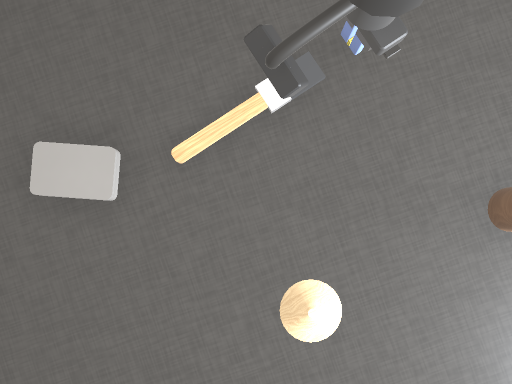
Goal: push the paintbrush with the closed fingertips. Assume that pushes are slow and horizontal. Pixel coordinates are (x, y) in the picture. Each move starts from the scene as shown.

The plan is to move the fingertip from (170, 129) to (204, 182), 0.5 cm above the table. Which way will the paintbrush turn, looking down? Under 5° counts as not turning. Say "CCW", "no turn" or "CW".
CCW

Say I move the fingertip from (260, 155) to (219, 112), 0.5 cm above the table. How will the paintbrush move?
It slides, and turns clockwise by about 25° (seen from above).

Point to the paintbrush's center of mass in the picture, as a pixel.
(256, 104)
